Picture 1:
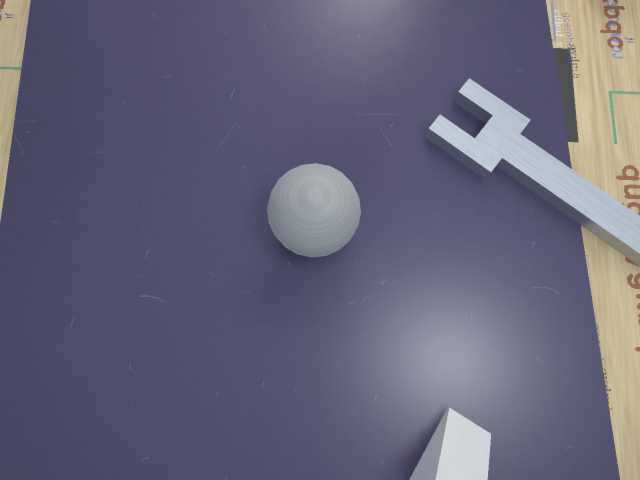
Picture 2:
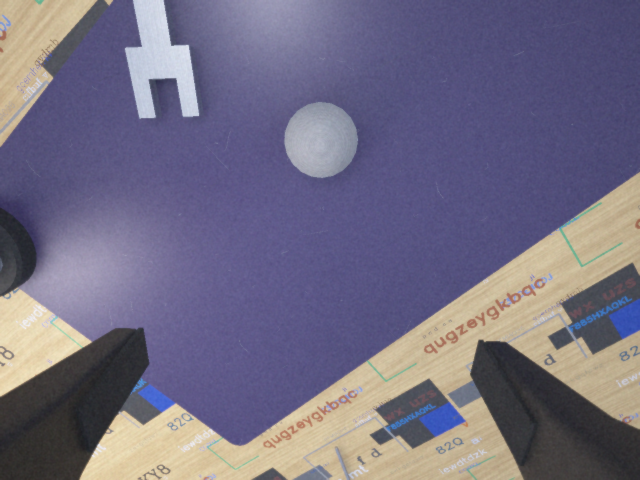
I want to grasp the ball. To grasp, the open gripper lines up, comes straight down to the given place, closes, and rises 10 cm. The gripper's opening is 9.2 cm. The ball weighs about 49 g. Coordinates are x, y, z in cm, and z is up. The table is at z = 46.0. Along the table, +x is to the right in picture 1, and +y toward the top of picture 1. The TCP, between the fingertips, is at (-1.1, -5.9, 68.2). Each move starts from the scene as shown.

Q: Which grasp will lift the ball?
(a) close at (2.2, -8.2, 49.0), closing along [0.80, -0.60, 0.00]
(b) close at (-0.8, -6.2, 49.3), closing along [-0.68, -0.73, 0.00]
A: (a)

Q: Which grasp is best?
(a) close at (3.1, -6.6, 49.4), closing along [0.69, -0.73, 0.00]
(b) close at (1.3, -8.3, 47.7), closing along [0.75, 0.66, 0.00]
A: (b)

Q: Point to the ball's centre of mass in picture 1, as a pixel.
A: (314, 210)

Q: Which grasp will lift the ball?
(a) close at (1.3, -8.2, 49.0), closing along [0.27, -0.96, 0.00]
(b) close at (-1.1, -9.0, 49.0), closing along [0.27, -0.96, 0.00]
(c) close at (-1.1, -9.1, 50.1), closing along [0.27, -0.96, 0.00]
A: (a)
